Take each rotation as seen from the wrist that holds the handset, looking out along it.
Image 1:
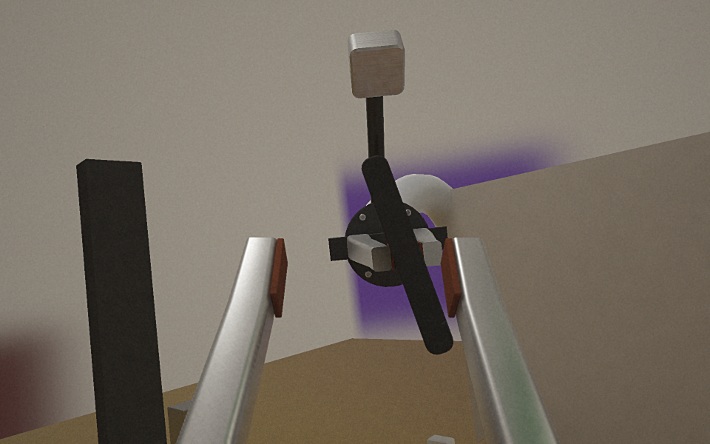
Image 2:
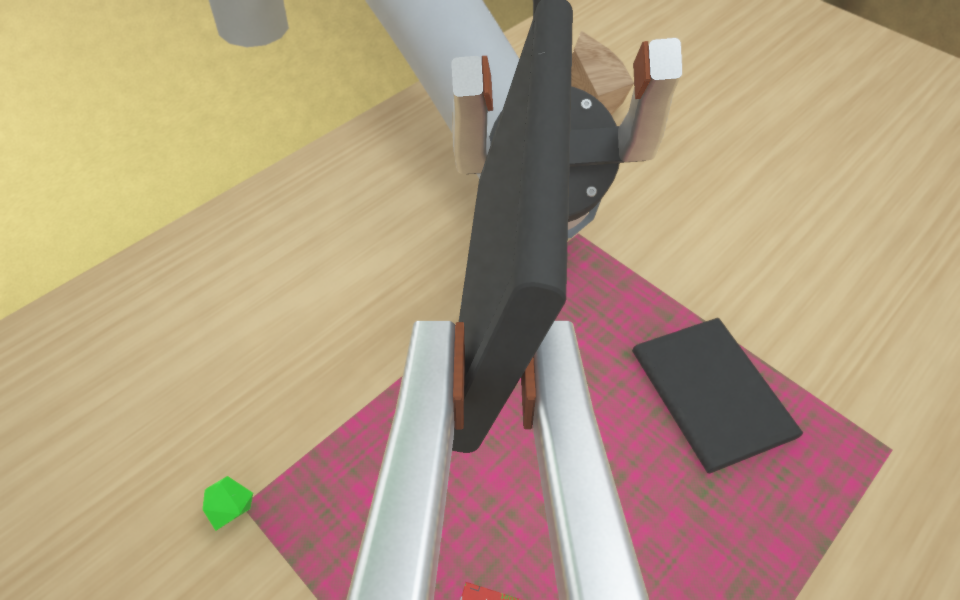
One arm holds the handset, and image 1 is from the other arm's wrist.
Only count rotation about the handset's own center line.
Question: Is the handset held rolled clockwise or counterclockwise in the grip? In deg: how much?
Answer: 14° clockwise

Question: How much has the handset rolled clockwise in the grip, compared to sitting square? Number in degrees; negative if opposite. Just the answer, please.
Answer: 14
